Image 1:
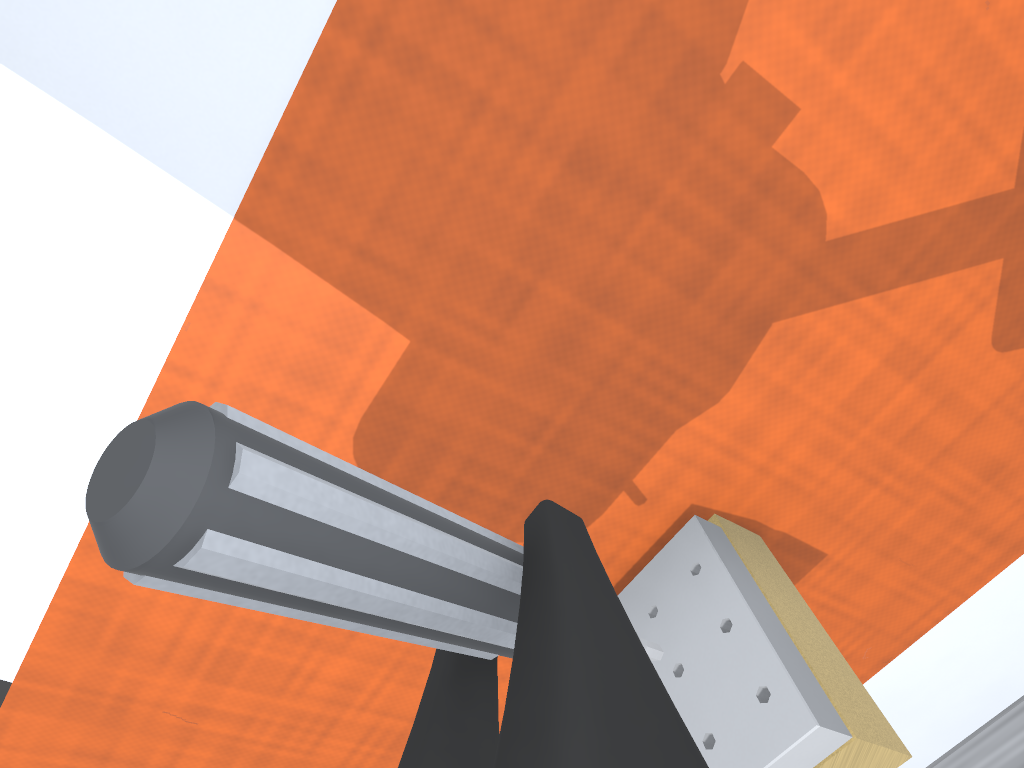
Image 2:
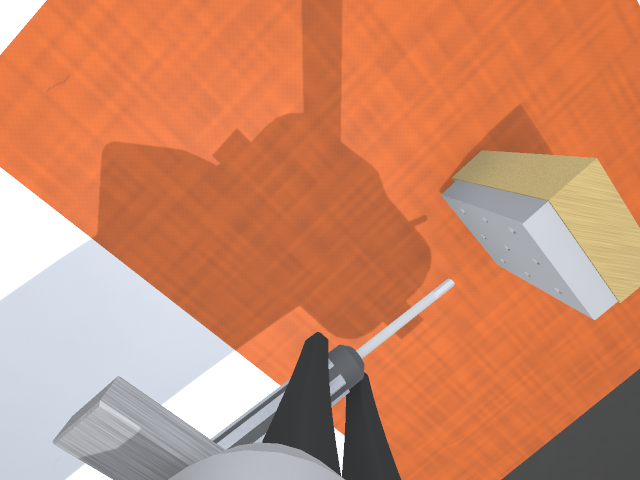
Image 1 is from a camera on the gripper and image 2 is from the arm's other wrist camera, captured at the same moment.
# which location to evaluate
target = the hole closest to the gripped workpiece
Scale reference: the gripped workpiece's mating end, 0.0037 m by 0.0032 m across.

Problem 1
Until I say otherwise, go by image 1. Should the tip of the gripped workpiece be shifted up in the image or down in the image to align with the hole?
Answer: down

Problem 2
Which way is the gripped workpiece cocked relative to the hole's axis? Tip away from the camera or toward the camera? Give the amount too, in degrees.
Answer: 26 deg away

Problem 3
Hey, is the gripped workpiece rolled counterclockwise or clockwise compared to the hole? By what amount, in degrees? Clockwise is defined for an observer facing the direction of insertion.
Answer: 1 deg counterclockwise

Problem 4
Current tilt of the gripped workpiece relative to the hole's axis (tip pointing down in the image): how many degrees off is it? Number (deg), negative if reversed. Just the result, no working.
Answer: 0

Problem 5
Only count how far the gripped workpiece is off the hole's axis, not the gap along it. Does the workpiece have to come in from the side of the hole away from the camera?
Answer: Yes

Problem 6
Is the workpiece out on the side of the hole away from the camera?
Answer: Yes

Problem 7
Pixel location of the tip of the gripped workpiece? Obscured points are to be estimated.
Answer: (656, 652)

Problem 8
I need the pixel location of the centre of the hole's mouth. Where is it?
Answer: (763, 694)

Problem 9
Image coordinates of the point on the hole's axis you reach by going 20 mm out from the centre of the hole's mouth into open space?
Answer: (702, 673)

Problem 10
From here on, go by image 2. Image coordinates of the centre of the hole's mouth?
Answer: (512, 230)

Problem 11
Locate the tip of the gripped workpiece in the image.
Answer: (451, 281)

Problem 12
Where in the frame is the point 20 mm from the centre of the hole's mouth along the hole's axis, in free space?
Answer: (473, 264)

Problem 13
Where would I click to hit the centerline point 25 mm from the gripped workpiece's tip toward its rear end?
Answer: (407, 316)

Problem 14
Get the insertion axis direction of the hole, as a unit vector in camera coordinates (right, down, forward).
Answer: [0.73, -0.68, -0.10]

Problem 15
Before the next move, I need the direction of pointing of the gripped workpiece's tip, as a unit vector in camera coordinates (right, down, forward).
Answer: [0.80, -0.51, 0.30]

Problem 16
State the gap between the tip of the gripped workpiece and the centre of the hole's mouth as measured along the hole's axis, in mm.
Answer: 30.8

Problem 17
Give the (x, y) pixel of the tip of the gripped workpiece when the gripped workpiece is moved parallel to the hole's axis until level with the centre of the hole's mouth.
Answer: (509, 231)

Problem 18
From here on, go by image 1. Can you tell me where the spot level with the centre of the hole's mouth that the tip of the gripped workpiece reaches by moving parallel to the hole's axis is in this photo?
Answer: (751, 686)
